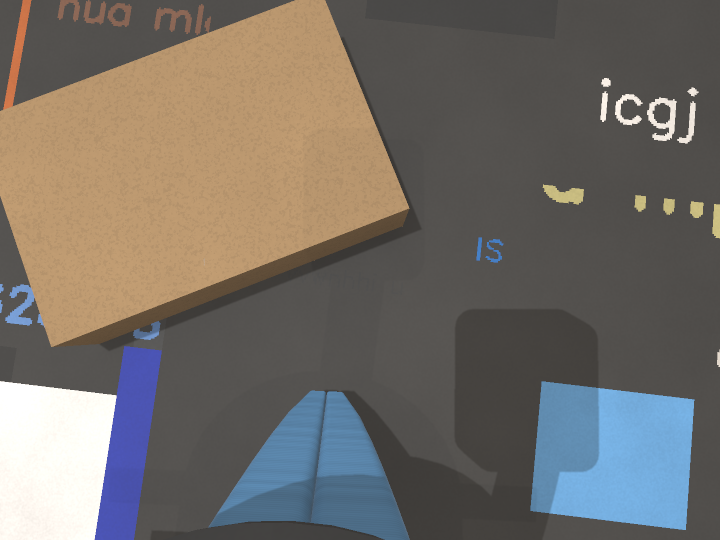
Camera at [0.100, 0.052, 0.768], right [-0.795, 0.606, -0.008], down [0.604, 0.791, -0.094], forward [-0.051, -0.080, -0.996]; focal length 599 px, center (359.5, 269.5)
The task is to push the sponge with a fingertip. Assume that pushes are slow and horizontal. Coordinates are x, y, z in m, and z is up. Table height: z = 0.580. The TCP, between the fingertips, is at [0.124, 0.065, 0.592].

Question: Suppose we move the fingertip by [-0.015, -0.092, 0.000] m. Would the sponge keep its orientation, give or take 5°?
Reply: Yes

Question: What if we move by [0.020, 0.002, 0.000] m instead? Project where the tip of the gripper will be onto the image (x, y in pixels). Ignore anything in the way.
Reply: [273, 459]

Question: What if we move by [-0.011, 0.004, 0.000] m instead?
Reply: [364, 398]

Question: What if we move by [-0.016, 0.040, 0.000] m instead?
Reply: [455, 490]

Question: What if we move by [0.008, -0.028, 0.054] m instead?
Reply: [196, 362]

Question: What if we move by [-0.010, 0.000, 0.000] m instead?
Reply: [353, 390]
